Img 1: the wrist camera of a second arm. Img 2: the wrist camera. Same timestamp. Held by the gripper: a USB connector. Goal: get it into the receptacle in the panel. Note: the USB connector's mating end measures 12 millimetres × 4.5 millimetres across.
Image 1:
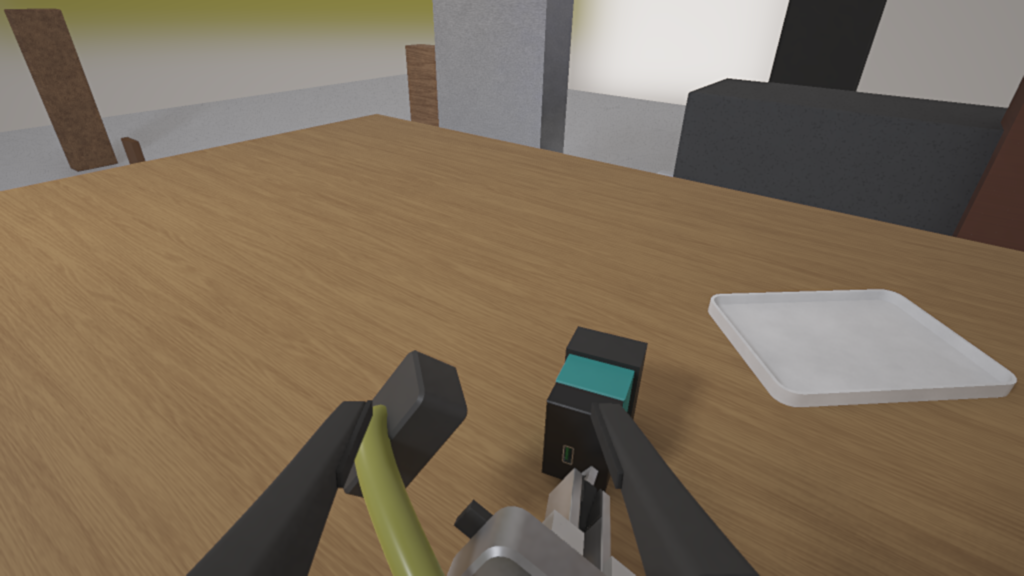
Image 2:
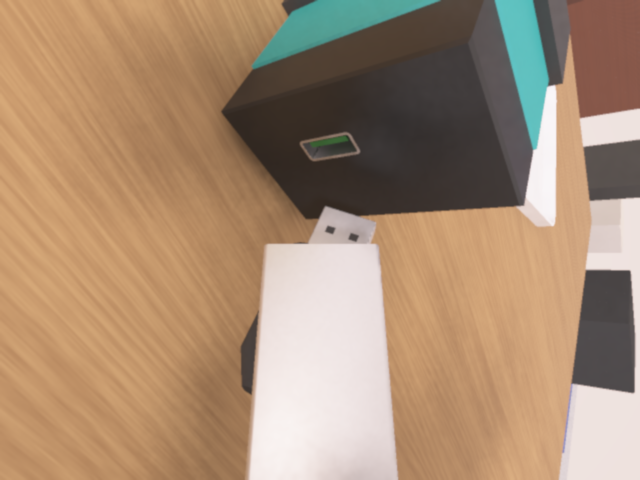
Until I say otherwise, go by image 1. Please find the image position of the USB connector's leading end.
(588, 473)
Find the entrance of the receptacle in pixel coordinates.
(567, 455)
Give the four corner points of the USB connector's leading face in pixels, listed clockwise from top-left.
(578, 475), (591, 465), (598, 471), (585, 480)
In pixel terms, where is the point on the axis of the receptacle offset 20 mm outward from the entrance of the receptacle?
(556, 482)
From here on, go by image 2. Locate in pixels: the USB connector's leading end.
(350, 219)
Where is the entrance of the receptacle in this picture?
(329, 147)
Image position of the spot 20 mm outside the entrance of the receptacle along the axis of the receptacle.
(292, 217)
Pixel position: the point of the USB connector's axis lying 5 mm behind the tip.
(342, 236)
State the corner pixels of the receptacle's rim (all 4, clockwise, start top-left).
(301, 143), (347, 134), (358, 151), (312, 159)
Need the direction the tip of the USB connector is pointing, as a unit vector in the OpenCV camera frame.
[0.36, -0.78, 0.50]
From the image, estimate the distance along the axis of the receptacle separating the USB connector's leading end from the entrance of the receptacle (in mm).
8.6 mm
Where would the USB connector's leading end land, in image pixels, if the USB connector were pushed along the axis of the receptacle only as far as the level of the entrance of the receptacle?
(362, 191)
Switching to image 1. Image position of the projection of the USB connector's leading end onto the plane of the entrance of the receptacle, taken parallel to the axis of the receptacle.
(592, 461)
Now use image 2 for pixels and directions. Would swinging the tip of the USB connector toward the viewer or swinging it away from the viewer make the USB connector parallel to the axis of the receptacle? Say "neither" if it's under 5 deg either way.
neither
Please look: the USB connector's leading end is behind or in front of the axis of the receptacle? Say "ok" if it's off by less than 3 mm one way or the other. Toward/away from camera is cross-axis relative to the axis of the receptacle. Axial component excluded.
behind
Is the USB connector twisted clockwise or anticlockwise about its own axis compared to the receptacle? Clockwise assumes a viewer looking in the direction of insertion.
clockwise
